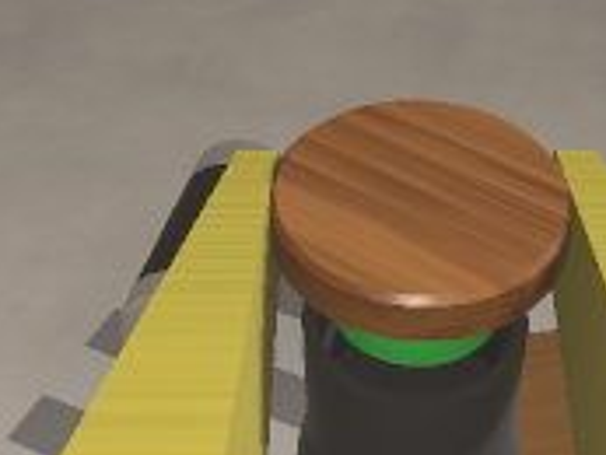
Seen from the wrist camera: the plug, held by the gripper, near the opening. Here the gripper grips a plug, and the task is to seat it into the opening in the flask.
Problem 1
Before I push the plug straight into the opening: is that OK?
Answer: Yes. It's lined up and straight, so slide it straight in.
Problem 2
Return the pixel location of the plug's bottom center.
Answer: (415, 296)
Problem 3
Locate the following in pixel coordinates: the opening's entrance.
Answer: (414, 312)
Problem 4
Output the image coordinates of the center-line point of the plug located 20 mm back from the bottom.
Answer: (419, 205)
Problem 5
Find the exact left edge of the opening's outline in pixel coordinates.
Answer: (316, 307)
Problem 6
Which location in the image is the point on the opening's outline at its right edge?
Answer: (513, 318)
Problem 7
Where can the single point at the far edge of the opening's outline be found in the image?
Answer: (417, 242)
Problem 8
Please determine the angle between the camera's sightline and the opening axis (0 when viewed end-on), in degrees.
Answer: 41°
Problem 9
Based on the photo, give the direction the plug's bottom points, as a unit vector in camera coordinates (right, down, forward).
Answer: [0.00, 0.80, 0.59]
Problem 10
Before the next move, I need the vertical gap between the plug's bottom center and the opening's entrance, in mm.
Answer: 3.7 mm
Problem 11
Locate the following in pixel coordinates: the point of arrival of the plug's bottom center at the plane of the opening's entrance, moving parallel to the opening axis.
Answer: (414, 312)
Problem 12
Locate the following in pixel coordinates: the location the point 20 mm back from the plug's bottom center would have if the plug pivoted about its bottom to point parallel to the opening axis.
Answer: (419, 205)
